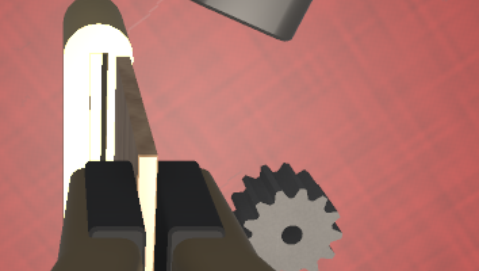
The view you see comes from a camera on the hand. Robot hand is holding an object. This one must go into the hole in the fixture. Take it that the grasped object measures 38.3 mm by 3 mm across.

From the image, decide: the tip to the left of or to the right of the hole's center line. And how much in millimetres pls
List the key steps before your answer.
Tip at (120, 140), hole at (97, 138)
Gap along the axis ≈ 2.7 mm
Pushed straight in, it lands at (120, 136)
Its miss has a component of 22.3 px to the right
Scale that way ≈ 4.46 px/mm
Offset = 22.3 / 4.46 = 5.0 mm
Answer: Right, 5.0 mm
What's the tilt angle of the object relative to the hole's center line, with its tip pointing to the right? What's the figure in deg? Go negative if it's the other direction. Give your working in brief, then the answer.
Tip at (120, 140)
10 mm back along its center line: (123, 155)
If it were straight, that would be at (123, 155)
The difference has a component of 0.1 px to the left
At about 4.74 px/mm, that's 0.1 / 4.74 = 0.0 mm
Its tail end leans asin(0.0 / 10) = 0° that way
Answer: 0
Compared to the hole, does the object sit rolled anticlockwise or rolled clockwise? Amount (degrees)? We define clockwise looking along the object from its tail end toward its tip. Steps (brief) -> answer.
Across its tip, its midline runs from (114, 140) to (127, 140)
Matched to the hole, that would run from (114, 140) to (127, 140)
So it's rolled about 0°
Answer: 0°
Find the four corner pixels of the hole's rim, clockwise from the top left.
(90, 53), (107, 53), (104, 217), (89, 217)
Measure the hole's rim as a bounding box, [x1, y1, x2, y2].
[89, 53, 107, 217]
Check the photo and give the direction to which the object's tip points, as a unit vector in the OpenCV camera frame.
[0.00, -0.34, 0.94]
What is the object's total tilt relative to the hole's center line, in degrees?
0°
